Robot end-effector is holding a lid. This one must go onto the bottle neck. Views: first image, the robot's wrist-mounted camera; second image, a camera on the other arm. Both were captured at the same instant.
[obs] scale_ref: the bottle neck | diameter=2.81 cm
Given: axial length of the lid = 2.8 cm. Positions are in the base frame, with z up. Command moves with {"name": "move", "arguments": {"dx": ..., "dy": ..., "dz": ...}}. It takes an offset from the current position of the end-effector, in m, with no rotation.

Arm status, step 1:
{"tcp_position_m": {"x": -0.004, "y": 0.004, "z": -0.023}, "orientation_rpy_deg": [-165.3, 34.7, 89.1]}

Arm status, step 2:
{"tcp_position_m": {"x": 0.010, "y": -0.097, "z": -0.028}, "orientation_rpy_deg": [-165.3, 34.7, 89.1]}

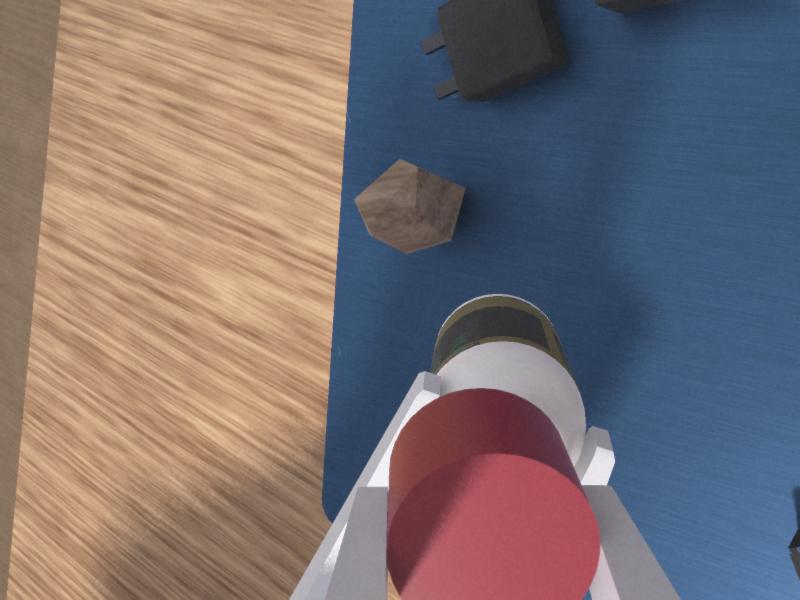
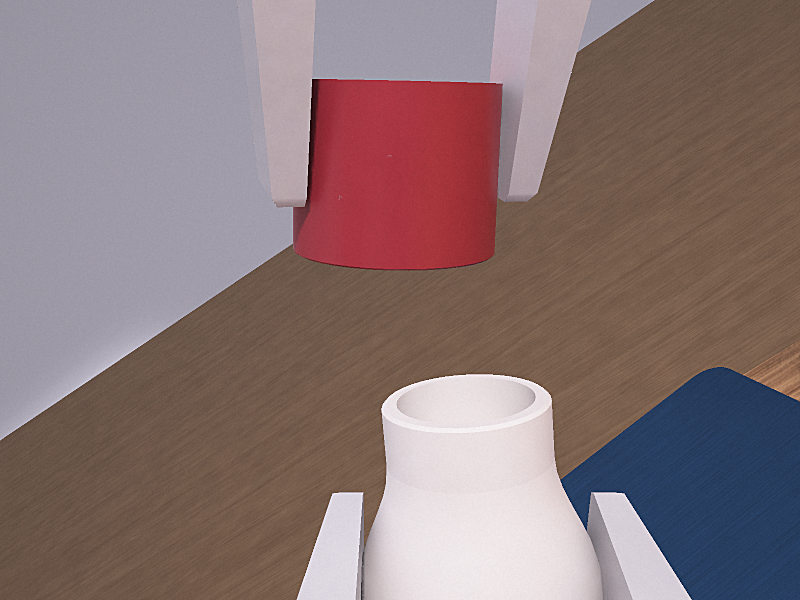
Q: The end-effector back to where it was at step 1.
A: {"name": "move", "arguments": {"dx": -0.014, "dy": 0.101, "dz": 0.005}}
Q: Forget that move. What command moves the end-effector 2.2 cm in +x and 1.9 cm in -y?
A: {"name": "move", "arguments": {"dx": 0.022, "dy": -0.019, "dz": 0.000}}
